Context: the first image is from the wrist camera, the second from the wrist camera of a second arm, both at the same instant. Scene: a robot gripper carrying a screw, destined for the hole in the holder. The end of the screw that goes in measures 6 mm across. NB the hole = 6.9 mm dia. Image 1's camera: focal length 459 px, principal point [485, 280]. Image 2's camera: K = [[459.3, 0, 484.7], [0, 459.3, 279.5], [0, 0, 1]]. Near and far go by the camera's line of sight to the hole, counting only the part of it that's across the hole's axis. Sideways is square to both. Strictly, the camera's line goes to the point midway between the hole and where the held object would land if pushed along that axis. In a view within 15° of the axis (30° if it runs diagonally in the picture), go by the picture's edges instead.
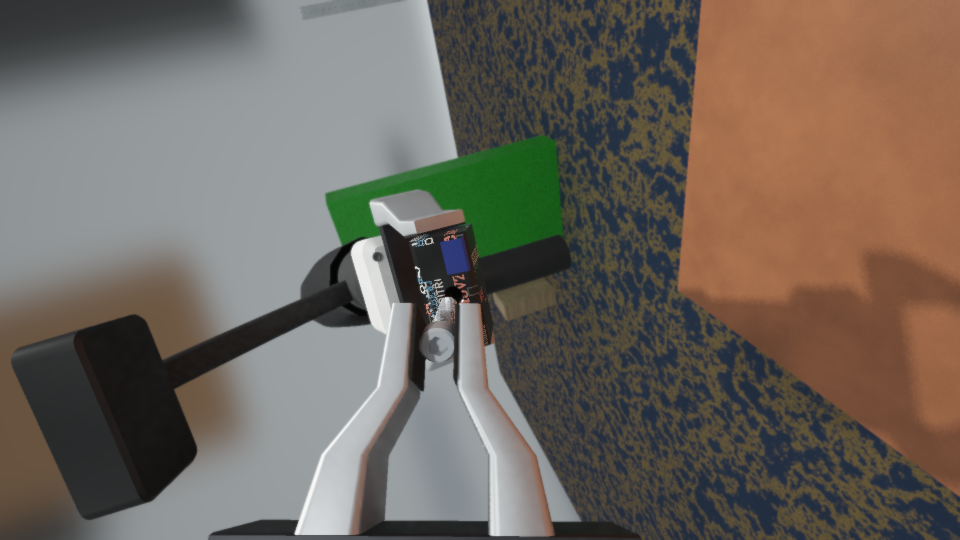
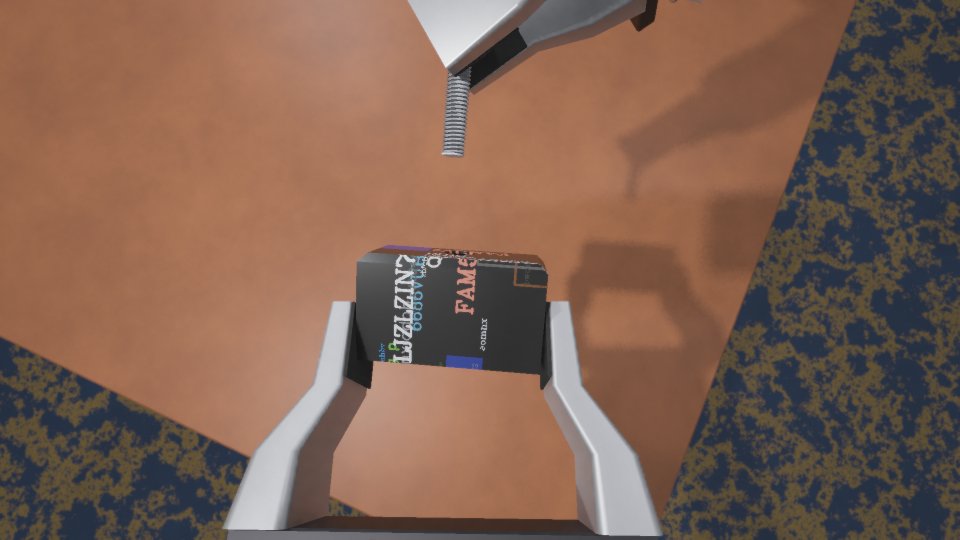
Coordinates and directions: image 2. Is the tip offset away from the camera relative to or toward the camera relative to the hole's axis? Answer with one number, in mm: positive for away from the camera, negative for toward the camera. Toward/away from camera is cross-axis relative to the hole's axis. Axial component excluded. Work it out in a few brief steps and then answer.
Image 2: tip at [452, 156], hole at [459, 253]
Image 1: tip at [448, 305], hole at [453, 296]
Let g be the gap along the axis, d the offset away from image 2's camera, and s the offset to the right in image 2
s ≈ -2.9 mm
In image 2 it looks 24.3 mm out along the axis: 0.99 g + 0.13 d = 24.3
In image 1 it looks 3.4 mm out along the axis: 0.3 g - 0.68 d + 0.67 s = 3.4
Solving: g = 24.2 mm, d = 2.8 mm
Answer: 2.8
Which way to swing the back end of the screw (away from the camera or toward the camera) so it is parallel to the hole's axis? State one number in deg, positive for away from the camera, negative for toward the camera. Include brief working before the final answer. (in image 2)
If it were straight, the screw would be seen about 94° from end-on
It's seen about 97° from end-on
Its back end leans 97 - 94 = 3° away from the camera, so its tip points toward the camera
Answer: -3
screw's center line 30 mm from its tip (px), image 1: [439, 340]
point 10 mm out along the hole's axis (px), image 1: [450, 303]
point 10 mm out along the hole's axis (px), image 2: [461, 213]
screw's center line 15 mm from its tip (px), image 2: [457, 94]
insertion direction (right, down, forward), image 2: [-0.06, 0.98, 0.18]
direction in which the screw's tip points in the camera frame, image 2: [-0.09, 0.99, 0.13]
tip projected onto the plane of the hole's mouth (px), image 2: [448, 251]
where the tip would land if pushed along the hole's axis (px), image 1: [457, 286]
